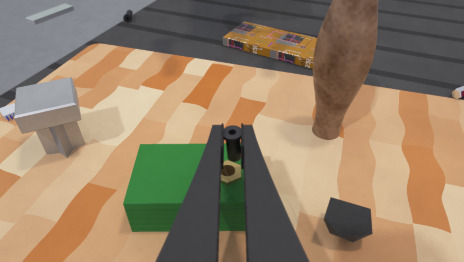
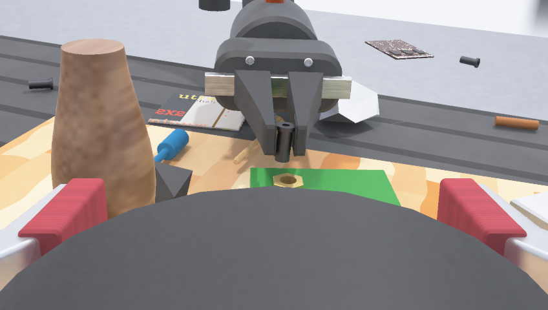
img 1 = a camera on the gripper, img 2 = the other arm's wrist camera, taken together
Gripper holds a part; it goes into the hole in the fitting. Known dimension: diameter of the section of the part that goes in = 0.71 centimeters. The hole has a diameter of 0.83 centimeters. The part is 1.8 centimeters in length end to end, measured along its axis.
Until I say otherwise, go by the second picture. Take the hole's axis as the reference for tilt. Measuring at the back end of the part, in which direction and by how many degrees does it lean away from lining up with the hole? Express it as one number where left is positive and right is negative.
-3°
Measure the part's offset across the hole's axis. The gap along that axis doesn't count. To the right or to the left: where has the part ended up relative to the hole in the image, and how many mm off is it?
To the left, 4 mm
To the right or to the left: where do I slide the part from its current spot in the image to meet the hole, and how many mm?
To the right, 4 mm
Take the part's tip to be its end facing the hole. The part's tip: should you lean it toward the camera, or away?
away
